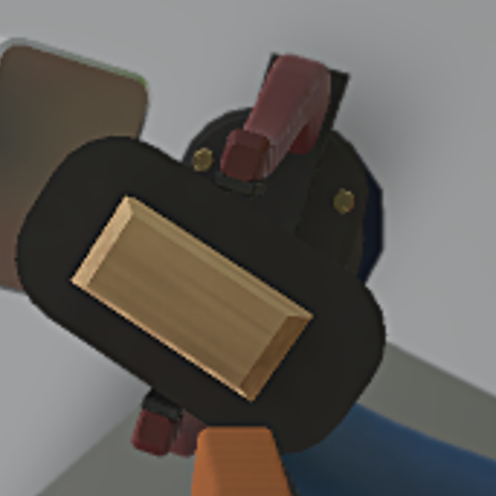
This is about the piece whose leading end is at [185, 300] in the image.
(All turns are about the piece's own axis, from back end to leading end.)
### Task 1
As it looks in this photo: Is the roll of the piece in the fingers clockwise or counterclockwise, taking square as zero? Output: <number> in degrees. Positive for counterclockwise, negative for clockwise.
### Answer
-16
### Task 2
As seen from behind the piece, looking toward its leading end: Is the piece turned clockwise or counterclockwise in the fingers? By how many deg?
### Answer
16° counterclockwise
